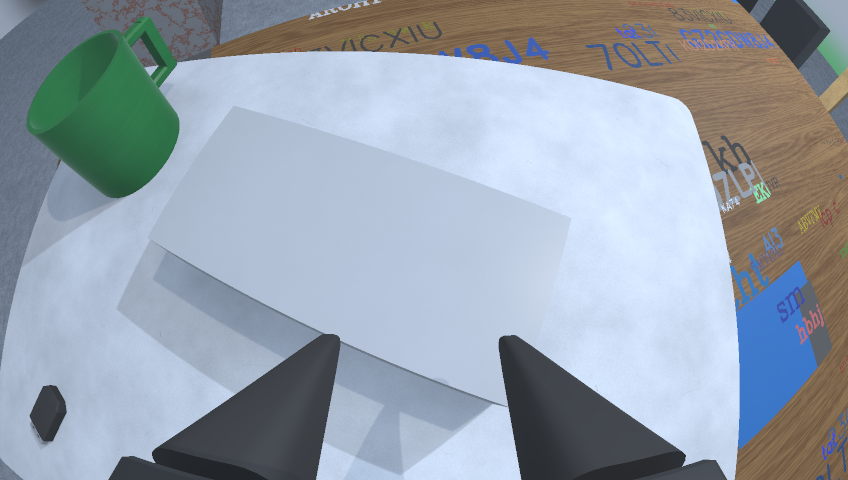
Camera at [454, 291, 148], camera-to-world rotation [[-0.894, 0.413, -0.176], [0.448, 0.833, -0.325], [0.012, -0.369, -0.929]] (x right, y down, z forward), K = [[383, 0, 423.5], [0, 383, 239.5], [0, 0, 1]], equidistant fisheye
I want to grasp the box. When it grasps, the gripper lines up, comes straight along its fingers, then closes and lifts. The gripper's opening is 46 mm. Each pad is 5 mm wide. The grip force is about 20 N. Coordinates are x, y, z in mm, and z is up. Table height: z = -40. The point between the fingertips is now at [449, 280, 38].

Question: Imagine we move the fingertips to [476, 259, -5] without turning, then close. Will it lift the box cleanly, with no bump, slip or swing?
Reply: No

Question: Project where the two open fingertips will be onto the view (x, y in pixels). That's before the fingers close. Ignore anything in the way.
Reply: [283, 333] and [392, 338]

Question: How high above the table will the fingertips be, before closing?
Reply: 35 mm
